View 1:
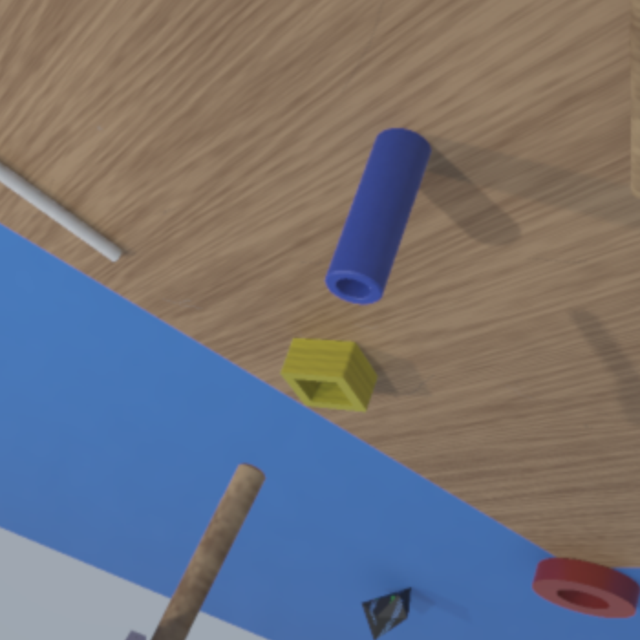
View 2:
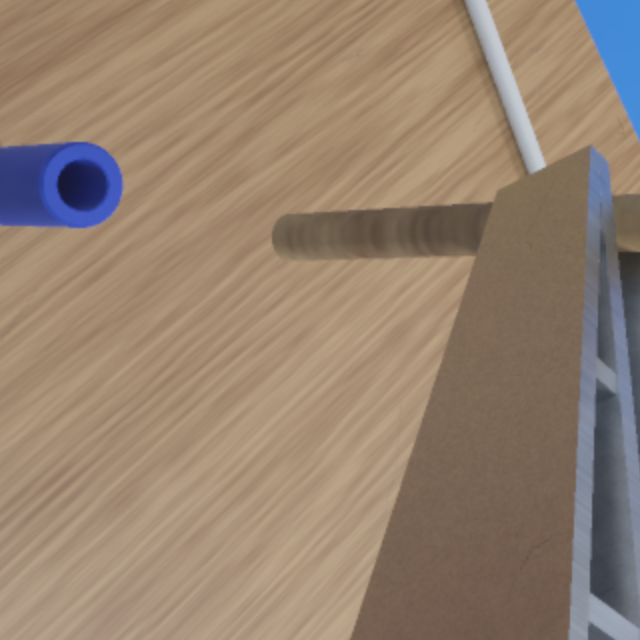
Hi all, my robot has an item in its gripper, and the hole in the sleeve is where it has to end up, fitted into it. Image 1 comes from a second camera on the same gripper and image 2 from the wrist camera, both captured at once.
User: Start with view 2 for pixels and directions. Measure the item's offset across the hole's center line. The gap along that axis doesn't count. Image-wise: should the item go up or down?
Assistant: Up
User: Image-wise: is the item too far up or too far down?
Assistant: Too far down
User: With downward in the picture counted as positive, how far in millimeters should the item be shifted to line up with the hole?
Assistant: -6 mm
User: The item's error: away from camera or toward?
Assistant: Away from the camera.
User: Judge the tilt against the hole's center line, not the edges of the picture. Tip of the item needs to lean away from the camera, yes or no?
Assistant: Yes
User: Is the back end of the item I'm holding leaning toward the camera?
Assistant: No.
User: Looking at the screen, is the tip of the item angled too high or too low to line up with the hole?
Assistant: Too low
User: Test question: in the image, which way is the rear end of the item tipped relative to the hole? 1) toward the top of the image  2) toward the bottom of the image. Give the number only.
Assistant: 1
